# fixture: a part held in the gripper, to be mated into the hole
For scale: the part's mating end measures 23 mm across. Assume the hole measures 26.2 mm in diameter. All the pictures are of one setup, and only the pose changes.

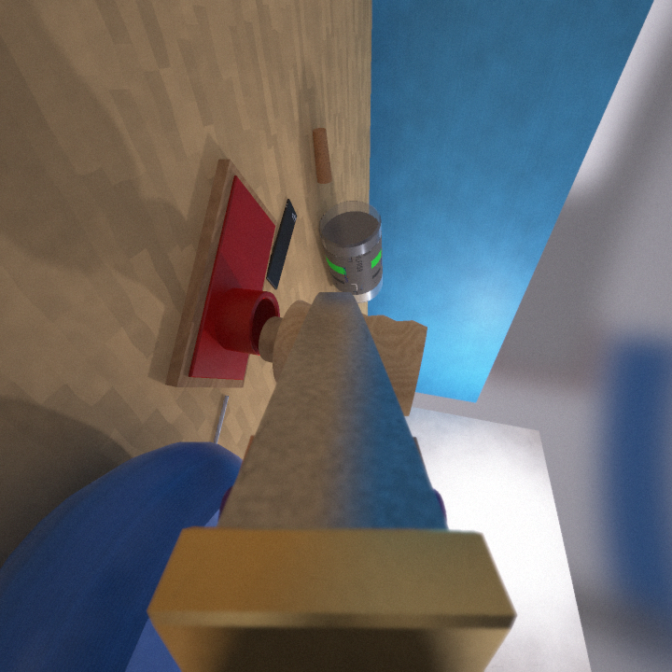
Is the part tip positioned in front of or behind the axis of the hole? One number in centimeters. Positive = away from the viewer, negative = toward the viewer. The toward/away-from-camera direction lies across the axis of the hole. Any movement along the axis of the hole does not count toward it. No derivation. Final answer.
-0.24
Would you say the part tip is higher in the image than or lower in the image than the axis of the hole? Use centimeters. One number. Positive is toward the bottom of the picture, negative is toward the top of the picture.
0.71

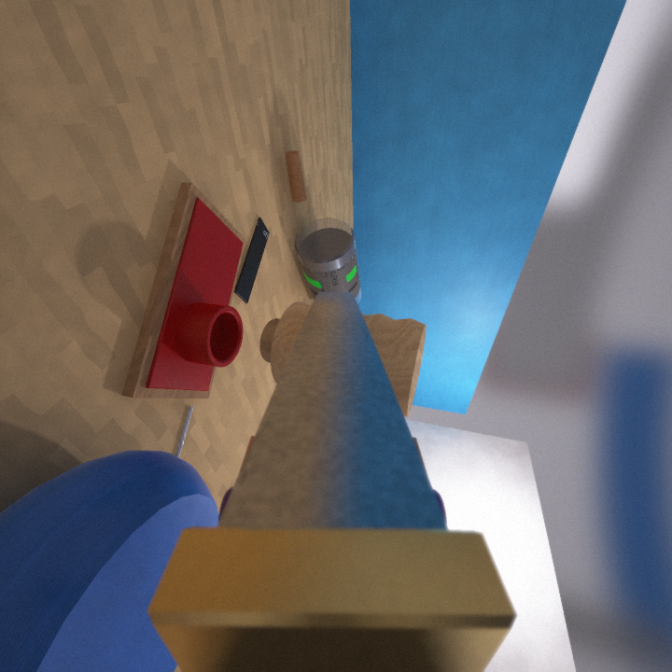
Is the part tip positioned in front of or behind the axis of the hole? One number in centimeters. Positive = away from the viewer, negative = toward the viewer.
-0.09
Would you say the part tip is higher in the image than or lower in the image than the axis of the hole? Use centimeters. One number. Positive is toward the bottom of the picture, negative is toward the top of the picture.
-0.17

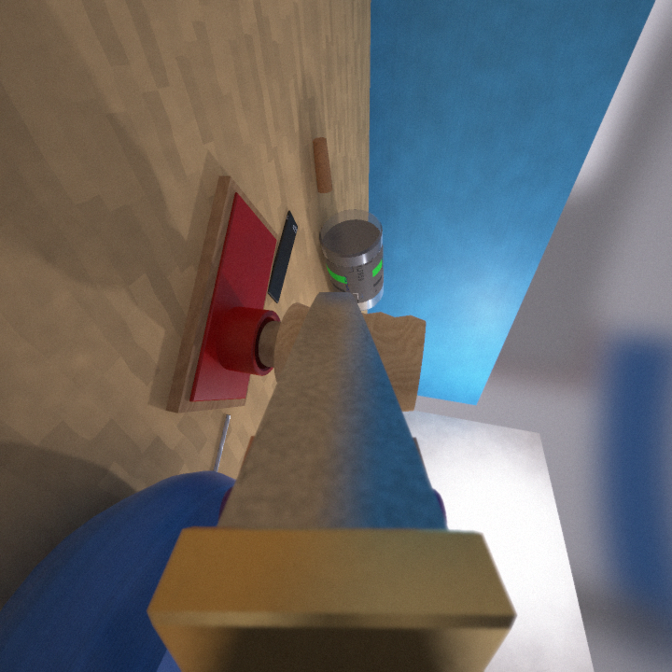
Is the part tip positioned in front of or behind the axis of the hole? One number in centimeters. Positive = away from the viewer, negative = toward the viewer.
0.00
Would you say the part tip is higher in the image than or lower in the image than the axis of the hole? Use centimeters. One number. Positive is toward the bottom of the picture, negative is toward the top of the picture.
0.00

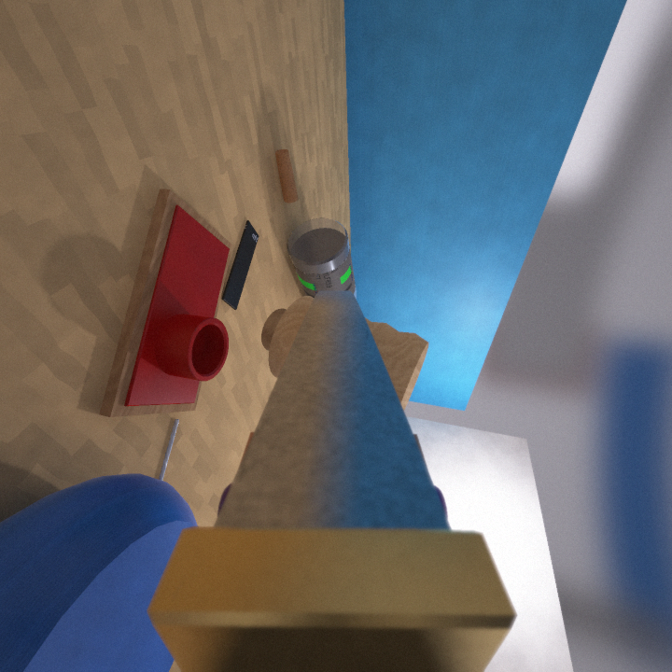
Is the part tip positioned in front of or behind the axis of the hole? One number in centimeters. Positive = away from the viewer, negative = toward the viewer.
0.59
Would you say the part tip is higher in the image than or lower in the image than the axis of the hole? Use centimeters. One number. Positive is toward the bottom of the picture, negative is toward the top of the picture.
-1.54

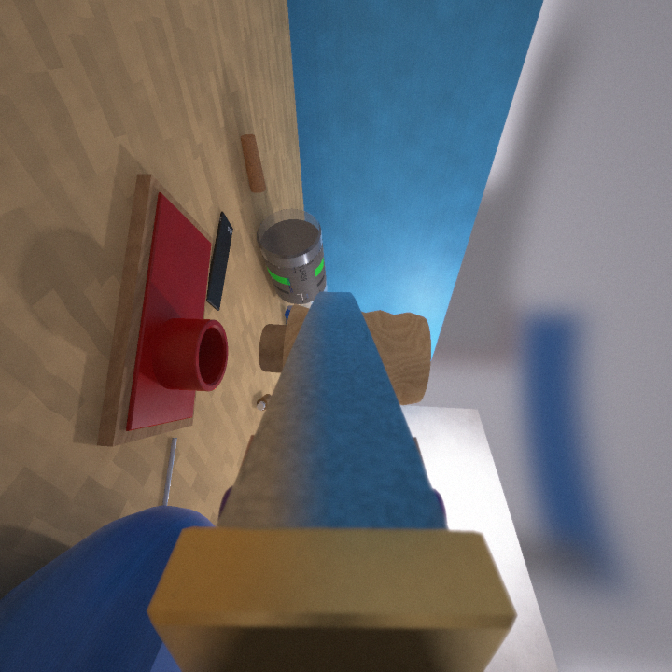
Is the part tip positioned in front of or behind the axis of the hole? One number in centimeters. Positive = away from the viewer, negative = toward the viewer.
0.61
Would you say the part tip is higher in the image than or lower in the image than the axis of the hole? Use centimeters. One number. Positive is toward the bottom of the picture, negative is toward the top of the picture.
-0.47

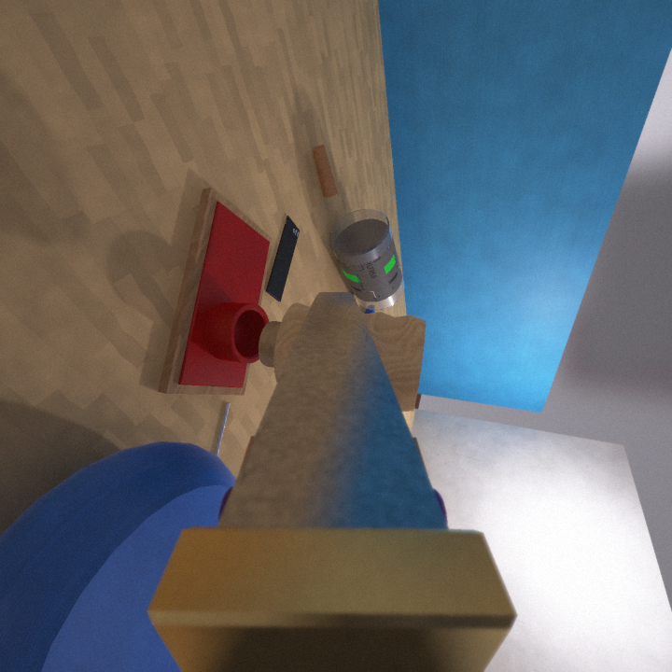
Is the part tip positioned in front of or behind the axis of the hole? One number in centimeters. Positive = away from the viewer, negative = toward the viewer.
-0.75
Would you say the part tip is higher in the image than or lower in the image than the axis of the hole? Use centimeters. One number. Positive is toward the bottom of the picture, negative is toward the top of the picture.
0.42

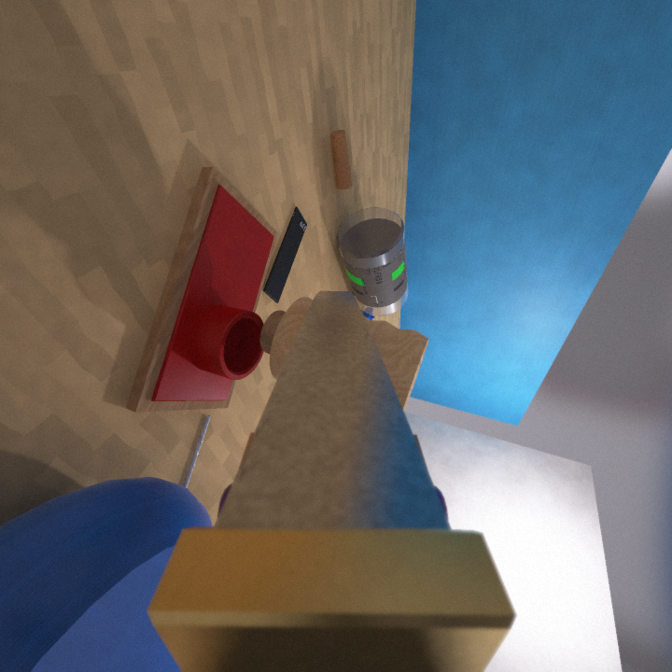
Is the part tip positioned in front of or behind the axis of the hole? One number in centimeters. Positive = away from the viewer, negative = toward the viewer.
1.38
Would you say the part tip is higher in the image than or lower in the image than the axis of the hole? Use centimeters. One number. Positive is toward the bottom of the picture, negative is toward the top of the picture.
-1.02

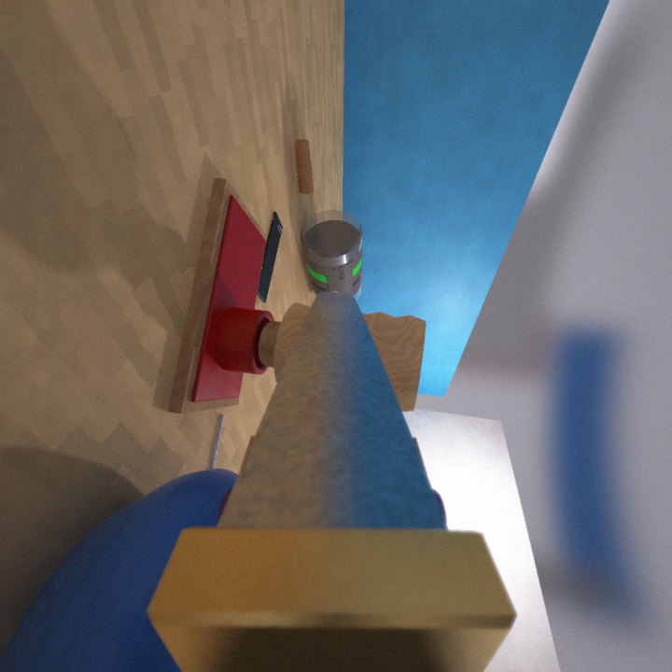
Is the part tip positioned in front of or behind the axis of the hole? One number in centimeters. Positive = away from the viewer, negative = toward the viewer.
-0.38
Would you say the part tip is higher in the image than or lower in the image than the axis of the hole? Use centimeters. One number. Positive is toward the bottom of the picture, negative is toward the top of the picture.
0.00
